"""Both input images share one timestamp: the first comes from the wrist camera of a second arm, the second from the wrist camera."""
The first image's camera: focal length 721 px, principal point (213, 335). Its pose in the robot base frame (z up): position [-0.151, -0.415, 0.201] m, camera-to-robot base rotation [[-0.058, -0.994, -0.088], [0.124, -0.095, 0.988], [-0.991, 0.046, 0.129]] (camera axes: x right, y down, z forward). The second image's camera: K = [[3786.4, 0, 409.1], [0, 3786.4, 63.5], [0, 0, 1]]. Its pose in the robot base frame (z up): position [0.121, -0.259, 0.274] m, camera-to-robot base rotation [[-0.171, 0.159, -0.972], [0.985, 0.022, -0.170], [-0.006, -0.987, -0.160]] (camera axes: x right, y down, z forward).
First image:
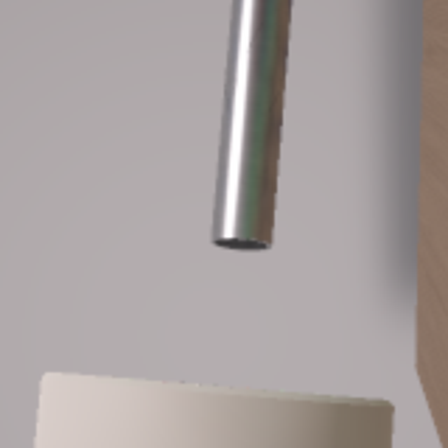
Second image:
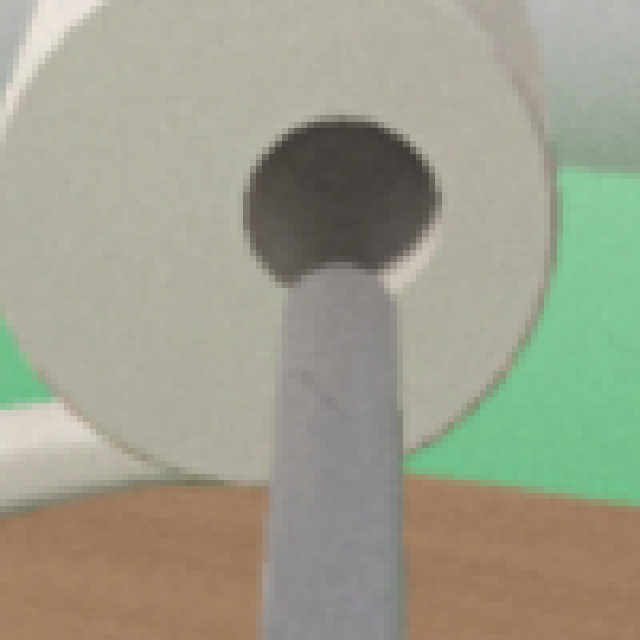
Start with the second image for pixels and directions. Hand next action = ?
It's lined up and straight, so guide it straight in.
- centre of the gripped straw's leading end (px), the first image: (241, 244)
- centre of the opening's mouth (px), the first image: (217, 385)
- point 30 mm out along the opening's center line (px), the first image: (234, 178)
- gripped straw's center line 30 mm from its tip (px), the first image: (258, 43)
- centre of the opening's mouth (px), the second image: (342, 212)
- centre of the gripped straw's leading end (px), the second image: (339, 321)
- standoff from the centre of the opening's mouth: 20.4 mm
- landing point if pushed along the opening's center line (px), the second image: (343, 233)
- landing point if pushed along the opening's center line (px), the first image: (229, 386)
